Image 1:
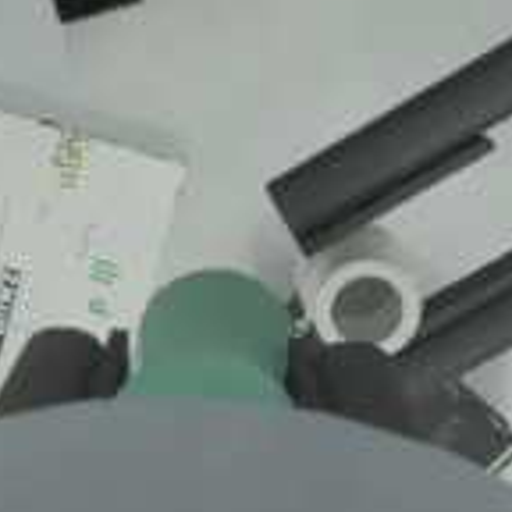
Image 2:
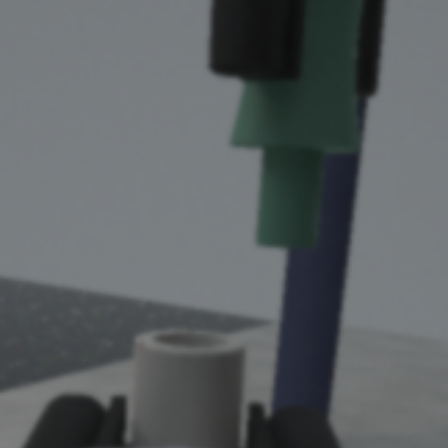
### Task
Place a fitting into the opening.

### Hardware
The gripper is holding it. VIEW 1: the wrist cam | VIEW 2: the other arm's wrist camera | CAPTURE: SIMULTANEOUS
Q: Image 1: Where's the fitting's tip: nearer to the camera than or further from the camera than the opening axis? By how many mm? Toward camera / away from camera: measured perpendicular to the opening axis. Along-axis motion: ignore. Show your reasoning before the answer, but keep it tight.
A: Image 1: tip at x=219, y=311, opening at x=367, y=311
Image 2: tip at x=285, y=246, opening at x=190, y=340
Let g be the gap along the axis, d the offset away from image 1's camera, and s the offset to the right in image 1
s ≈ -21.8 mm
In image 1 it looks -7.5 mm out along the axis: 0.31 g + 0.93 d + 0.2 s = -7.5
In image 2 it looks 16.1 mm out along the axis: 0.98 g + 0.07 d - 0.18 s = 16.1
Solving: g = 13.0 mm, d = -7.7 mm
Answer: 7.7 mm nearer
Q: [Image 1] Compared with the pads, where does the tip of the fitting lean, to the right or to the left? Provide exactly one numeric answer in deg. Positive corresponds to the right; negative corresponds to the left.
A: 2
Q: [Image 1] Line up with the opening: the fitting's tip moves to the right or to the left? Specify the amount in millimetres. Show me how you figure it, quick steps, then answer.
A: Tip at x=219, y=311, opening at x=367, y=311
Gap along the axis ≈ 13.0 mm
Pushed straight in, it lands at x=221, y=287
Its miss has a component of 139.9 px to the left
Scale that way ≈ 6.41 px/mm
Offset = 139.9 / 6.41 = 21.8 mm
Answer: 21.8 mm right
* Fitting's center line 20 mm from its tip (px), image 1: x=214, y=356
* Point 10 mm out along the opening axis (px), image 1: x=374, y=330
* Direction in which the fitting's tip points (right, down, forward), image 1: [0.09, -0.29, 0.95]
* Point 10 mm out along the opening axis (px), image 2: x=194, y=272
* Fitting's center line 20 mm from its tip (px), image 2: x=296, y=120
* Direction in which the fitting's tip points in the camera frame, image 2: [-0.05, 0.97, 0.22]
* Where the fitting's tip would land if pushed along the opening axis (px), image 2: x=279, y=324
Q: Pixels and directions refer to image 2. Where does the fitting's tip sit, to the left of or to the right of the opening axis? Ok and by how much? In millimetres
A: 13.8 mm right
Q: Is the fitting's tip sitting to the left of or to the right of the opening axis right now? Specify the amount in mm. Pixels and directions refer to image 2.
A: 13.8 mm right
